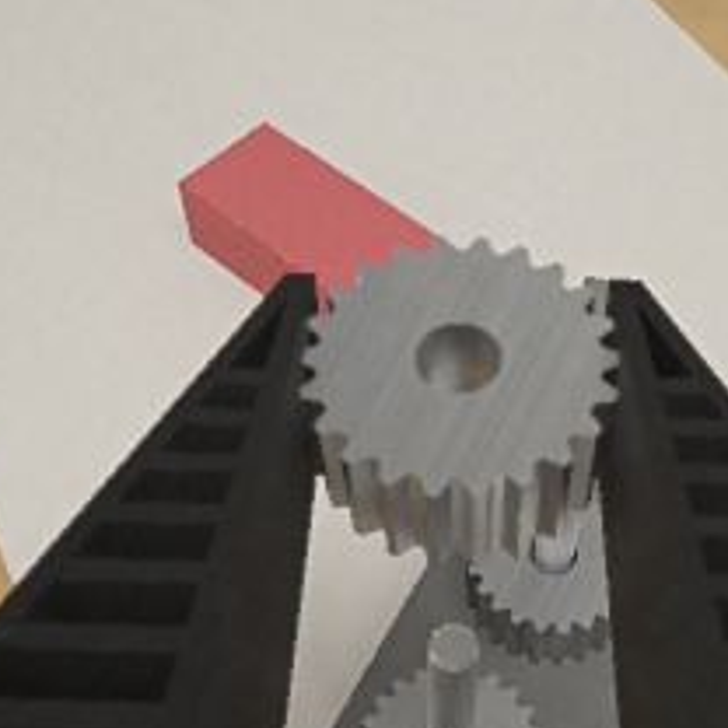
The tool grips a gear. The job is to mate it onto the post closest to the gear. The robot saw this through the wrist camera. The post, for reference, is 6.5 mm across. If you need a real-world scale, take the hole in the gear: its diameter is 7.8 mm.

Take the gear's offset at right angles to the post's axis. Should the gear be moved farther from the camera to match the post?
No
